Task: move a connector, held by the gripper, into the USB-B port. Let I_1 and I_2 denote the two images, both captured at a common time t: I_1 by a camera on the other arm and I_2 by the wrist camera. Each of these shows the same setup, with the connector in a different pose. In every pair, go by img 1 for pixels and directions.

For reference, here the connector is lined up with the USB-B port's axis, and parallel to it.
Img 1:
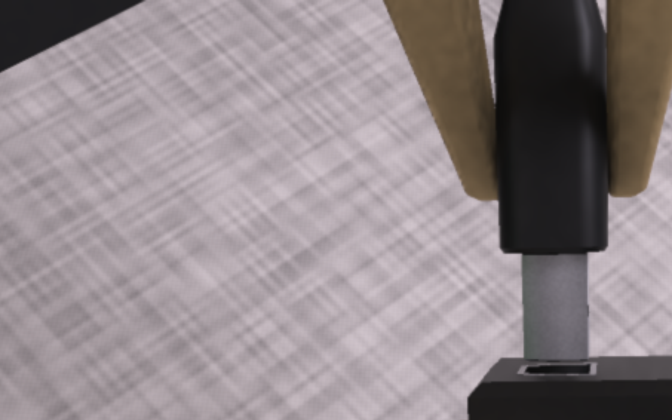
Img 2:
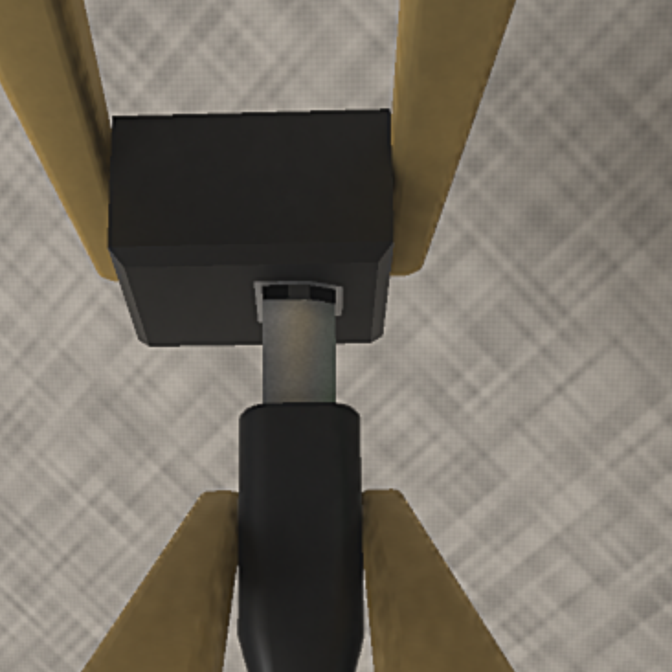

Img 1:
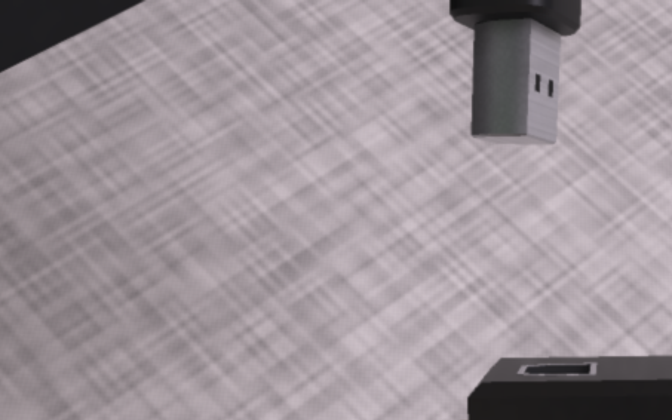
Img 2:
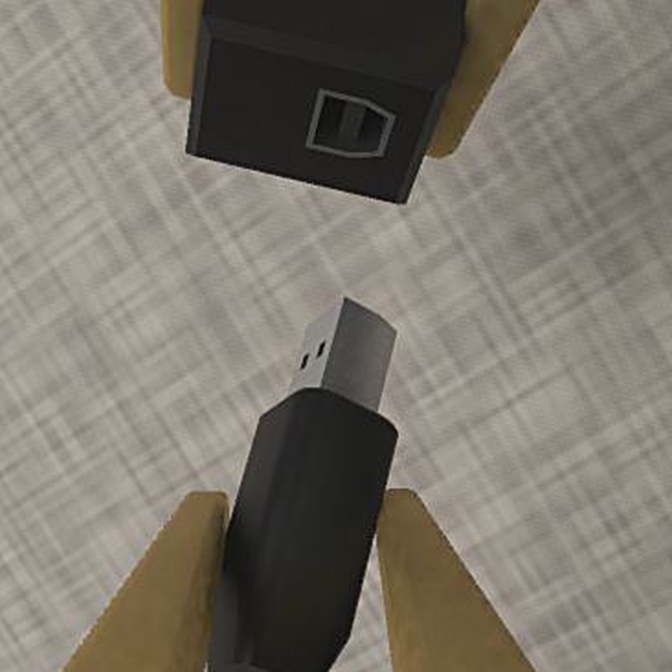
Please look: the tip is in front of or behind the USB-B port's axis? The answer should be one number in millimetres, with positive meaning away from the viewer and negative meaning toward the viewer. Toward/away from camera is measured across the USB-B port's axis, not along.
0.4
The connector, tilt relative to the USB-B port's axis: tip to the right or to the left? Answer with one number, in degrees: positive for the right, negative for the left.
-4
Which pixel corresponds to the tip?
(511, 140)
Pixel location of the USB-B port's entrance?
(557, 369)
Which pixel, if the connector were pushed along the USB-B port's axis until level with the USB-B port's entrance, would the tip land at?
(518, 370)

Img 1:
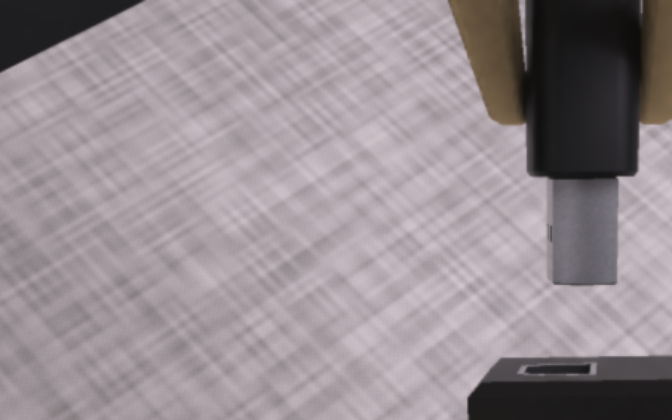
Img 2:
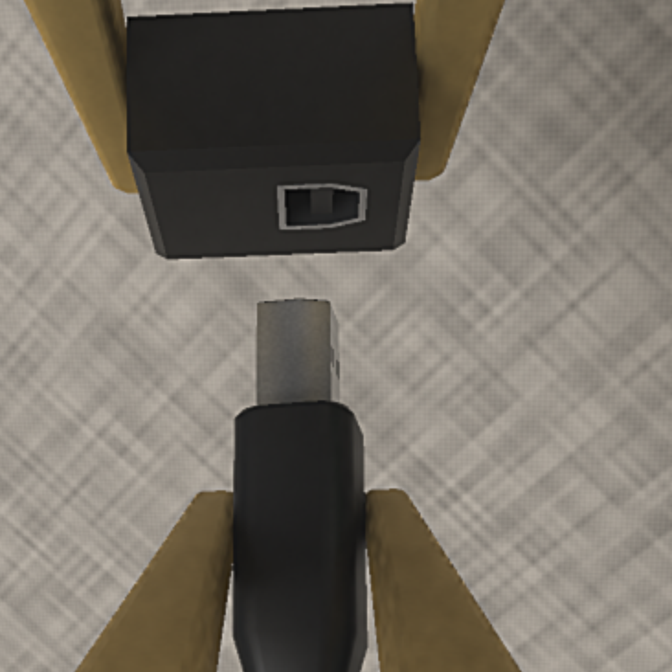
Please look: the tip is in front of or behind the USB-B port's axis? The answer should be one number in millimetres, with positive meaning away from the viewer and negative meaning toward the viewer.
4.5
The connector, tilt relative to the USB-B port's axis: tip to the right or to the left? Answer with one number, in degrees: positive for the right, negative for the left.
-1
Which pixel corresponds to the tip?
(580, 282)
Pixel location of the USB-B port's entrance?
(557, 369)
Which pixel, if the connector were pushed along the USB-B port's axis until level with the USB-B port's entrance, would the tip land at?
(581, 363)
